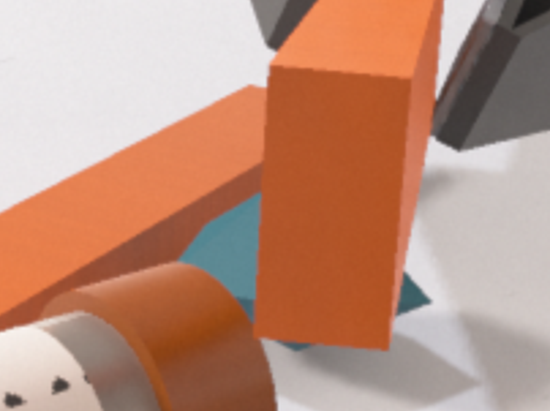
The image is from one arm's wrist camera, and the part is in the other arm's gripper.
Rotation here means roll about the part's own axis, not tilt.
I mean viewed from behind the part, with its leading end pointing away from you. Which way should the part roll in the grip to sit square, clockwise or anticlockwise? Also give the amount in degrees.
23° anticlockwise

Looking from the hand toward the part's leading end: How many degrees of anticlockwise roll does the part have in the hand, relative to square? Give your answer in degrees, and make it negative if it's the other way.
-23
